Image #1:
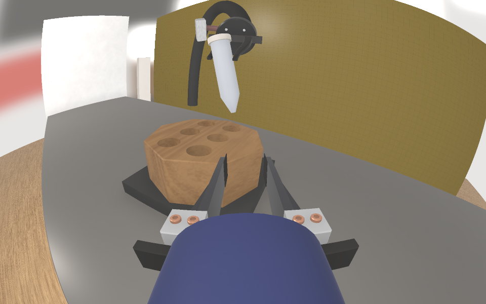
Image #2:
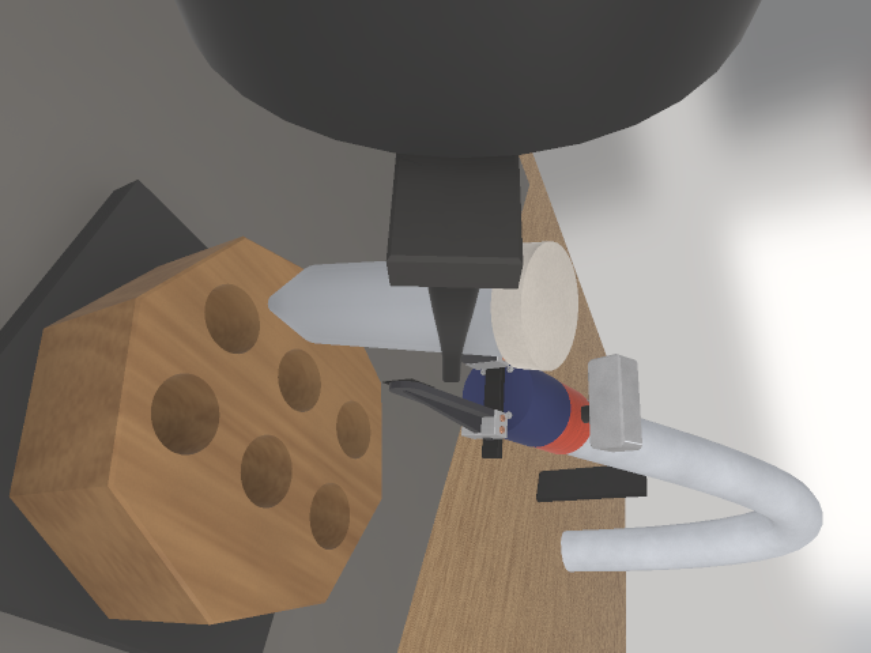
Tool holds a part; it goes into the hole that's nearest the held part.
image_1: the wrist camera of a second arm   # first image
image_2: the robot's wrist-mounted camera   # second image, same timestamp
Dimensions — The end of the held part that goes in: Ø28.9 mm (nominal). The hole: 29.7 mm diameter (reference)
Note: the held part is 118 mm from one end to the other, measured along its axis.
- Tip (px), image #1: [233, 112]
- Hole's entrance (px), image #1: [231, 128]
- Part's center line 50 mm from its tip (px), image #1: [227, 79]
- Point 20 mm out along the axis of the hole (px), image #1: [232, 115]
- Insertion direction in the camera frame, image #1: [-0.09, 0.90, 0.43]
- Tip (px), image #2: [275, 303]
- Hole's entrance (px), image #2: [233, 318]
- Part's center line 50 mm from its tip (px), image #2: [368, 304]
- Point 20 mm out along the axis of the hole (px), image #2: [269, 308]
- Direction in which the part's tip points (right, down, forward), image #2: [-0.79, -0.03, 0.61]
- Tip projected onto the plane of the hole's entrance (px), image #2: [229, 316]
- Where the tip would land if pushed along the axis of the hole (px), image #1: [232, 128]
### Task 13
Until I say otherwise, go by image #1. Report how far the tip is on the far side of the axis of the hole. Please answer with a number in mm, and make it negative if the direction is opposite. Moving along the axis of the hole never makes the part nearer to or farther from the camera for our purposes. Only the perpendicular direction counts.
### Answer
2.1
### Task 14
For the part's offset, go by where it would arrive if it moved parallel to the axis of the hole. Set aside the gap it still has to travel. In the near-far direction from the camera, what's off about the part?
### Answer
It's too far from the camera.
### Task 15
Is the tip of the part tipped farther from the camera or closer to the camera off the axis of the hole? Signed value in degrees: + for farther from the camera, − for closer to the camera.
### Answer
-6
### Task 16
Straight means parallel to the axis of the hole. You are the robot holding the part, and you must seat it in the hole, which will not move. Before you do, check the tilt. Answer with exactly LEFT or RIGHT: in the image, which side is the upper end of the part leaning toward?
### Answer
LEFT
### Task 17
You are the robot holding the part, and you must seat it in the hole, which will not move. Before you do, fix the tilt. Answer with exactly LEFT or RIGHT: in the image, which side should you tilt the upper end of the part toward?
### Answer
RIGHT
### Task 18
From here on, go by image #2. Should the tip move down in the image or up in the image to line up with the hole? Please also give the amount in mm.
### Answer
Down, 1.4 mm
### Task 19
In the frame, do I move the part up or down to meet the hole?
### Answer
down
